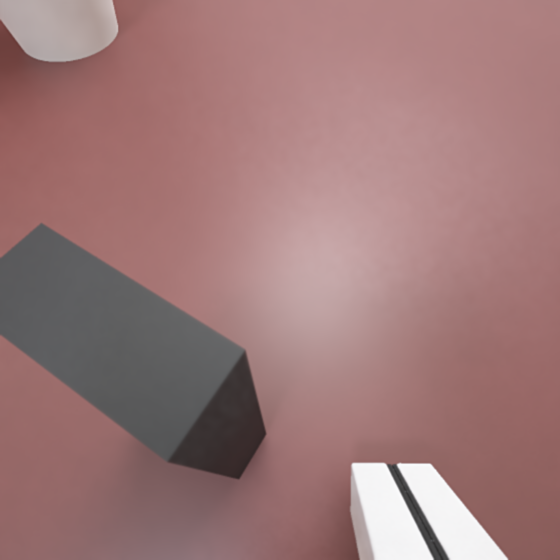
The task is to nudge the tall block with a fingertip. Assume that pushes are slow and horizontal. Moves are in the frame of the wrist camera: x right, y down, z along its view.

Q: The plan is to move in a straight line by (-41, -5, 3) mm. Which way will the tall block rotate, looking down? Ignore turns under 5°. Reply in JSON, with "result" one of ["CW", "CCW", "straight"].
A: {"result": "CW"}
